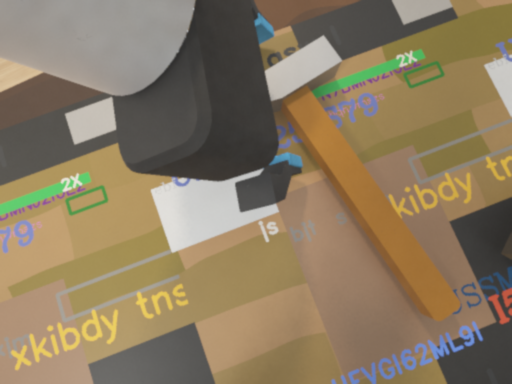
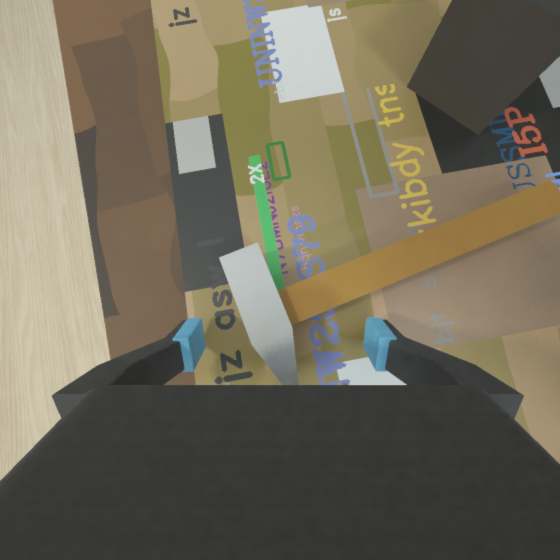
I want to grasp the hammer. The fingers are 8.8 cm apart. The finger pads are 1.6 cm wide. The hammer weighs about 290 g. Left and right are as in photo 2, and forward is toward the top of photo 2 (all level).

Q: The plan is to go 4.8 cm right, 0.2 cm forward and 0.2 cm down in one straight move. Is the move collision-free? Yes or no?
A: No
